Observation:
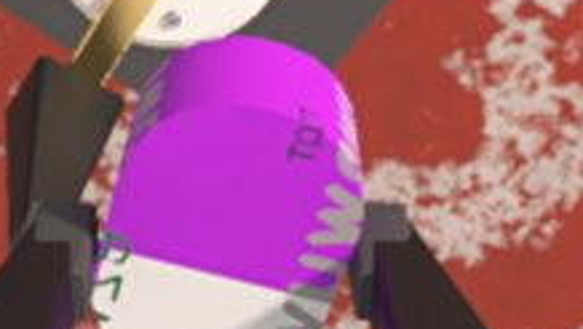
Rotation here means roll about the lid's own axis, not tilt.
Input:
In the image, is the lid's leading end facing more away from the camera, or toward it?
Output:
Away
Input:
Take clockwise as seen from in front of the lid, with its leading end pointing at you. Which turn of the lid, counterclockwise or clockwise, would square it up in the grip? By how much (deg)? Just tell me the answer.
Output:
Clockwise, 15°
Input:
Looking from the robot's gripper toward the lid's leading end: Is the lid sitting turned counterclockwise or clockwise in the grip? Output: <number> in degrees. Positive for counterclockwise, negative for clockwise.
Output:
-15
